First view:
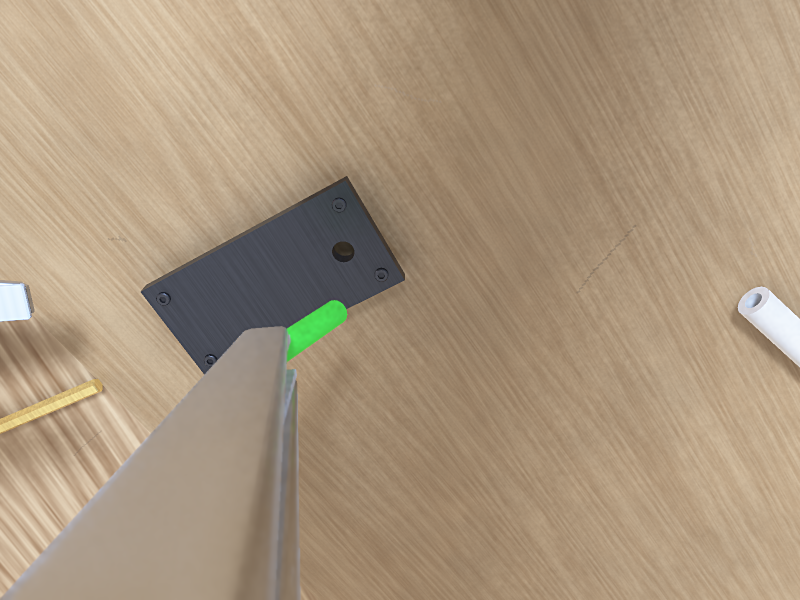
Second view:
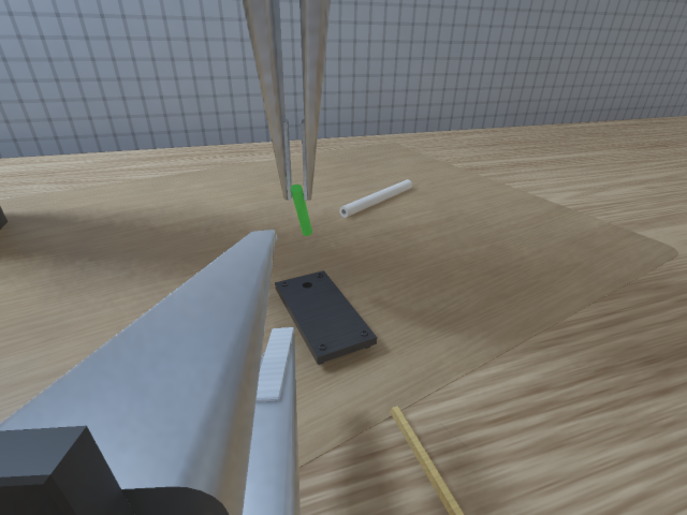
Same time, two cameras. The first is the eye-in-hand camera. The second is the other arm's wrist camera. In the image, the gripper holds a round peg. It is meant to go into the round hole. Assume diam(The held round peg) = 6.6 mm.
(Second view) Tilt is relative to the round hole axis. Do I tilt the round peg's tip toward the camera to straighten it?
Yes.
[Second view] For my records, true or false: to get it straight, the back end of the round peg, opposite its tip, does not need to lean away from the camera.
False
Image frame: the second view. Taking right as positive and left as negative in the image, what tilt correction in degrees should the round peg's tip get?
-8°
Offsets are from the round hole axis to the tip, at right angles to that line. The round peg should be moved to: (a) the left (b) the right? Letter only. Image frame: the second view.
a
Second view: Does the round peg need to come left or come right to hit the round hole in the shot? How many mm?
Left, 1.3 mm
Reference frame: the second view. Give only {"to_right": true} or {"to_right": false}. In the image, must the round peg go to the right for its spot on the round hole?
{"to_right": false}
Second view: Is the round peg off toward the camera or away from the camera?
away from the camera
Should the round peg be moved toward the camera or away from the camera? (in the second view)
toward the camera
